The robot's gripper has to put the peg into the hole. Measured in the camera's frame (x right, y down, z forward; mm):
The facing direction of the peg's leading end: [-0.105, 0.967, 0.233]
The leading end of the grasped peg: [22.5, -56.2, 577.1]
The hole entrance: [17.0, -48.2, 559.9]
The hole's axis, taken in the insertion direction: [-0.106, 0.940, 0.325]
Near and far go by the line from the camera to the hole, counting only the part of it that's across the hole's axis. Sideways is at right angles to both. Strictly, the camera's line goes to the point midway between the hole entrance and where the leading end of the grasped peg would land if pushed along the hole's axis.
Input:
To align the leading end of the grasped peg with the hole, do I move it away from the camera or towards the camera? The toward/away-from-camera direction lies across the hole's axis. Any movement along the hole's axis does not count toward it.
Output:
Towards
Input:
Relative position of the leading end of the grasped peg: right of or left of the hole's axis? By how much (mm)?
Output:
Right, 4.0 mm
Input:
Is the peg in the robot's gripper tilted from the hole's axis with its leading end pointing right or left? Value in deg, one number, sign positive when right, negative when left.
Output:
0.4
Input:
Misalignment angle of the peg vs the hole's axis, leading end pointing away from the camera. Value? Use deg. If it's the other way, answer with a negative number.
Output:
-5.5
